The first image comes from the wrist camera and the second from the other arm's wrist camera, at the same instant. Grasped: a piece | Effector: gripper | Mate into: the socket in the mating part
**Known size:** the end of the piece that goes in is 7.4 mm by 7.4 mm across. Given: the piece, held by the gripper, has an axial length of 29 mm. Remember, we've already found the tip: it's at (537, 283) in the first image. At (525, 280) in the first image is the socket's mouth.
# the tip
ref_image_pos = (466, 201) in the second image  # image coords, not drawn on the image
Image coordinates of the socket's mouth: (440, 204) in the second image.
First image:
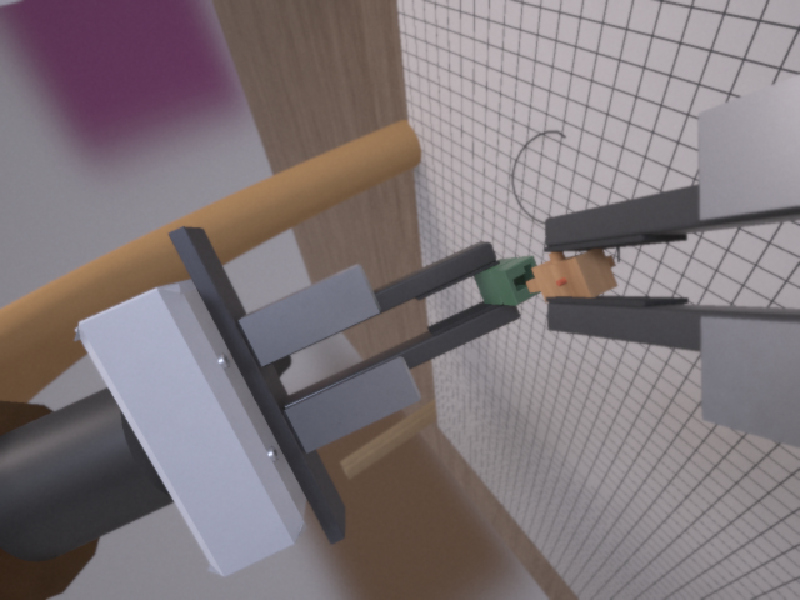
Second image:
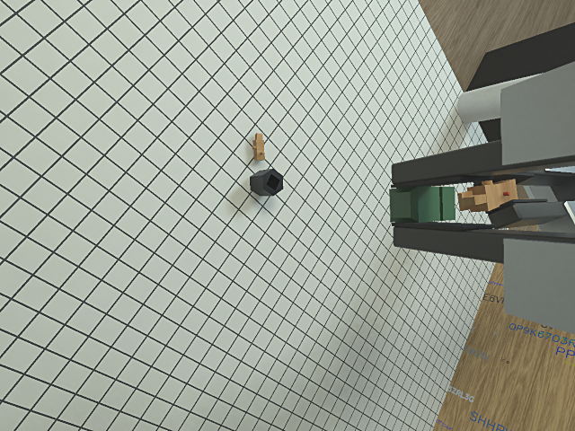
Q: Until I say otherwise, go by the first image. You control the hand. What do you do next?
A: Tilt the piece's back end 5° down in the image and 7° farther from the camera, pivoting on its tip. Twist it 3° counterclockwise, as seen from its back end. Shift the piece 0.9 mm up in the image and 3.6 mm farther from the camera. Then slide it straight in.

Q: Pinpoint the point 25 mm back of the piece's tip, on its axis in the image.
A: (586, 273)

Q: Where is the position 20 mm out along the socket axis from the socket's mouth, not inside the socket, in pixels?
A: (565, 279)

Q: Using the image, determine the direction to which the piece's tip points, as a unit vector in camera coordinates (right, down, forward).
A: [-0.20, 0.06, 0.98]

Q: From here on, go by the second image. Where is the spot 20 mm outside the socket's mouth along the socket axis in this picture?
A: (468, 203)

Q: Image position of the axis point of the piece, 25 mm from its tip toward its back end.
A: (502, 193)

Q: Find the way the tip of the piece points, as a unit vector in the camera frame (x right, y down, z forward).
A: [-0.87, 0.16, -0.46]

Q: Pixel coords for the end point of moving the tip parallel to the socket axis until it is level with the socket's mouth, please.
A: (449, 201)

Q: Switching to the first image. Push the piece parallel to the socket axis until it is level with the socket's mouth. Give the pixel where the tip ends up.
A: (516, 283)
